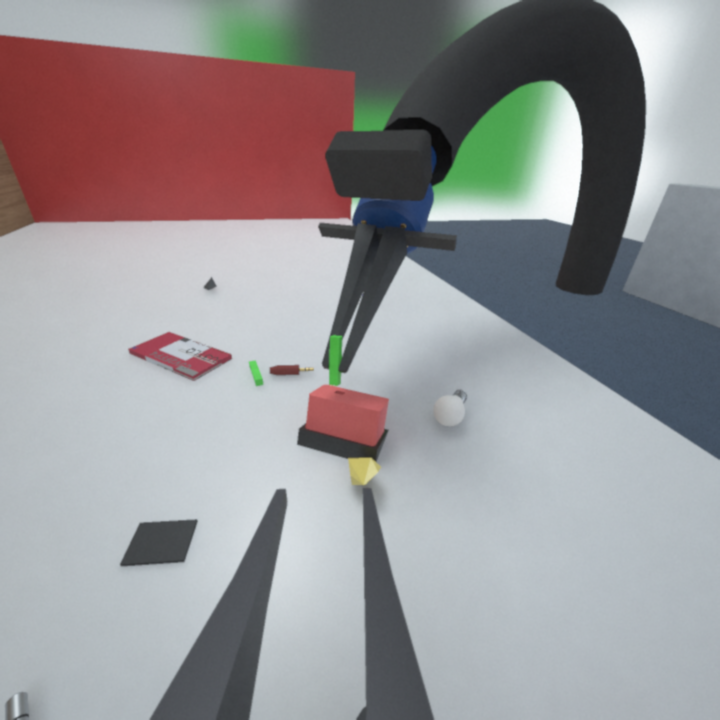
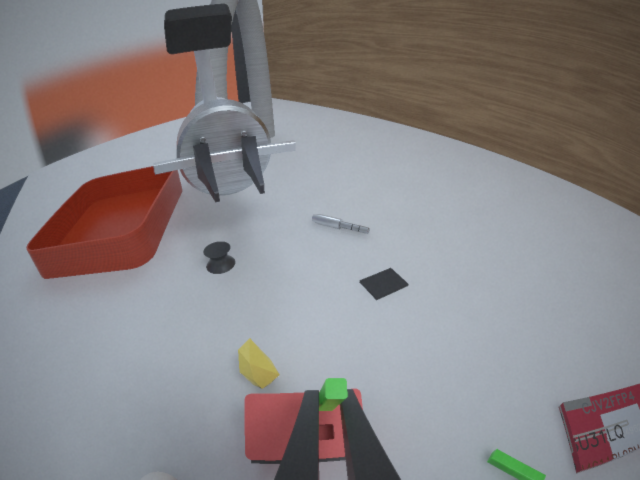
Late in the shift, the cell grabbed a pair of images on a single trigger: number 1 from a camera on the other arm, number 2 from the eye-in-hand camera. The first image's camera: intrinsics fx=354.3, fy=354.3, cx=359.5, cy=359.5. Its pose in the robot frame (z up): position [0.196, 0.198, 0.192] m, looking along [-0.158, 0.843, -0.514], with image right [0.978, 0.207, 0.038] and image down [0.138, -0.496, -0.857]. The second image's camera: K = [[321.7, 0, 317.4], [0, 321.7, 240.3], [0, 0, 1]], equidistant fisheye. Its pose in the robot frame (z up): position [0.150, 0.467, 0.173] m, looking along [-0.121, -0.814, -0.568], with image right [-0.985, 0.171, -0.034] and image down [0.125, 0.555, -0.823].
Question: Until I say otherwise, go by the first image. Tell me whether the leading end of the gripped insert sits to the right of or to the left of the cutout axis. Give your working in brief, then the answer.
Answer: Tip at [334, 384], cutout at [339, 392]
Gap along the axis ≈ 9.8 mm
Pushed straight in, it lands at [333, 396]
Its miss has a component of 5.9 px to the left
Scale that way ≈ 1.33 px/mm
Offset = 5.9 / 1.33 = 4.4 mm
Answer: Left

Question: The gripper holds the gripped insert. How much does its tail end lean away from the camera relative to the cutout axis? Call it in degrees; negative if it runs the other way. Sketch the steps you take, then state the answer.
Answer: If it were straight, the gripped insert would be seen about 73° from end-on
It's seen about 75° from end-on
Its tail end leans 75 - 73 = 2° further from the camera, so its tip points nearer to the camera
Answer: 2

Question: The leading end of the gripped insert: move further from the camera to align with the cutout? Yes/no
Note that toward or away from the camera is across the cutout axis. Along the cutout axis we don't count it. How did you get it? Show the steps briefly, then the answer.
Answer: Tip at [334, 384], cutout at [339, 392]
Gap along the axis ≈ 9.8 mm
Pushed straight in, it lands at [333, 396]
Its miss has a component of 5.1 px nearer to the camera
Scale that way ≈ 0.43 px/mm
Offset = 5.1 / 0.43 = 11.9 mm
Answer: Yes

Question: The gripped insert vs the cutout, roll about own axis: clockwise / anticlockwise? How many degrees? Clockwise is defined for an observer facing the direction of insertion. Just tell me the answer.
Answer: Clockwise, 3 deg
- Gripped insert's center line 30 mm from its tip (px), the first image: [336, 343]
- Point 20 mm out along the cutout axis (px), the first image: [343, 367]
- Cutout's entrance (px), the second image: [325, 432]
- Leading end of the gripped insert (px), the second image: [325, 403]
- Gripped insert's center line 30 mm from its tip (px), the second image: [334, 391]
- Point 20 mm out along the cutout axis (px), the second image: [326, 429]
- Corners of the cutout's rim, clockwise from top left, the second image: [316, 424], [333, 423], [334, 439], [318, 440]
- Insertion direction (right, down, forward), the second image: [0.01, 0.60, 0.80]
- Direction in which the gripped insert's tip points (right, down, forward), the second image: [-0.08, 0.60, 0.79]
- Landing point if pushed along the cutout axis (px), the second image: [325, 405]
